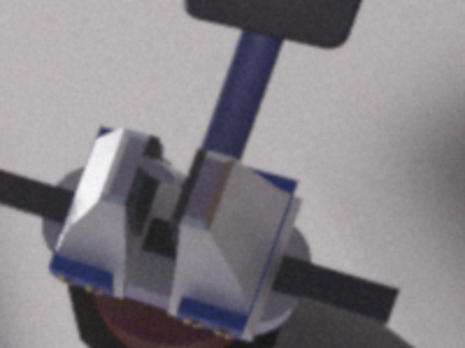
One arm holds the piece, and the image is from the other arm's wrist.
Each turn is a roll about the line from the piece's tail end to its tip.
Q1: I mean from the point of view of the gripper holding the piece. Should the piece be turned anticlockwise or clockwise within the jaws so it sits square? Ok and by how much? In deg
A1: 19 degrees clockwise
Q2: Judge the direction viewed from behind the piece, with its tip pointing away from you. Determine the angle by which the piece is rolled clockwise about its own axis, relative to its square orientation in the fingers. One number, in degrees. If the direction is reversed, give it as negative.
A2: -19
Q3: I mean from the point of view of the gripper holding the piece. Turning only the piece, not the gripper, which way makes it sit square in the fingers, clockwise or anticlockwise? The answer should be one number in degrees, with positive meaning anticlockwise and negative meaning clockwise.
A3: -19
